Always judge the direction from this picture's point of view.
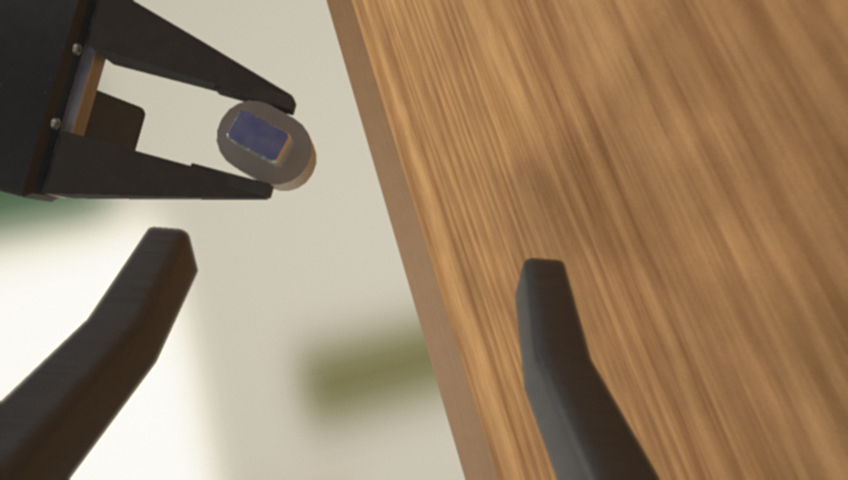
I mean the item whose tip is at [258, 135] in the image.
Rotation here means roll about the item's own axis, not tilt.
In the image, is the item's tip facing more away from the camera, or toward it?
toward
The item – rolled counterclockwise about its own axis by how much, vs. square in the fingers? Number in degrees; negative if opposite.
-13
